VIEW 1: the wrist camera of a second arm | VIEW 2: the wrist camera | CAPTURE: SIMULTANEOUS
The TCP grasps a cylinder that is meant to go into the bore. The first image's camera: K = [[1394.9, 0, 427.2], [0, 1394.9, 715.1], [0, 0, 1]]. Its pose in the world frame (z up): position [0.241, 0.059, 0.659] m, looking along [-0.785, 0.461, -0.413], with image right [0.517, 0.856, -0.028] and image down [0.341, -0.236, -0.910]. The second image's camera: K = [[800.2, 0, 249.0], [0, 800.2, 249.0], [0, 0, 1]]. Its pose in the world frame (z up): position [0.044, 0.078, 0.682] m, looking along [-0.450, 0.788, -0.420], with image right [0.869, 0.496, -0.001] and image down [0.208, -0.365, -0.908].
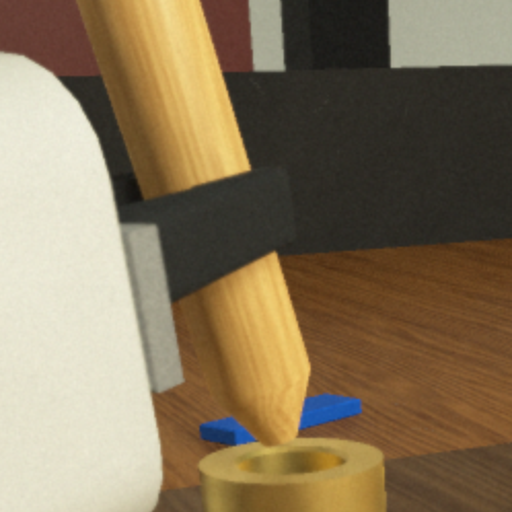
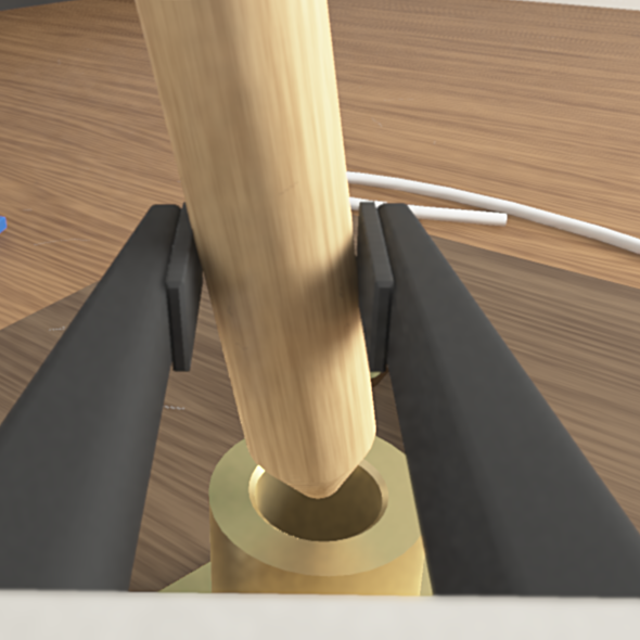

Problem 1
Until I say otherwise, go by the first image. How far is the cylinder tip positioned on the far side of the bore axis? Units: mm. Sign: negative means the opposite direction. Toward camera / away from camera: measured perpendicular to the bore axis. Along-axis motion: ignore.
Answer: -2.2
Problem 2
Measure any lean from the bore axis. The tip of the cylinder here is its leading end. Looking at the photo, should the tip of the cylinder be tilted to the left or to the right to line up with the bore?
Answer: To the left.
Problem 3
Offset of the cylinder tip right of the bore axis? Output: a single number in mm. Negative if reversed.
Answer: -1.9
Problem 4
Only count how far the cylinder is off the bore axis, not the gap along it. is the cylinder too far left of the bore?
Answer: yes
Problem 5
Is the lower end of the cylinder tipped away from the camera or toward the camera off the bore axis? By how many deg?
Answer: Away, 2°
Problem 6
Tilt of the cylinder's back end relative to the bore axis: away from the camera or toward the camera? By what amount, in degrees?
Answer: Toward, 2°
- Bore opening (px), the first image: (291, 459)
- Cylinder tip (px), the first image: (279, 439)
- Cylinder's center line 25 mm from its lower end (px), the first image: (237, 308)
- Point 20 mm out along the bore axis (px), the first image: (283, 352)
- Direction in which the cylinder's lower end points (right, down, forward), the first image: [0.25, 0.85, 0.46]
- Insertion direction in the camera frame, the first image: [0.03, 0.91, 0.41]
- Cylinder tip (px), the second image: (319, 480)
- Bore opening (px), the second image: (318, 489)
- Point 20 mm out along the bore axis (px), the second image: (323, 384)
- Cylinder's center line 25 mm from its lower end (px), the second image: (297, 361)
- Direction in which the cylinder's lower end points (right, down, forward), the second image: [0.17, 0.81, 0.56]
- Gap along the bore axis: 4.4 mm
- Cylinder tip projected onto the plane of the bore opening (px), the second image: (318, 502)
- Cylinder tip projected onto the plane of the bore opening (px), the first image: (281, 463)
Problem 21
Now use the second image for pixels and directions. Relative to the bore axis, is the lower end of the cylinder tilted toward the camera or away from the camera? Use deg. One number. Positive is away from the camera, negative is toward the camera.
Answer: 11
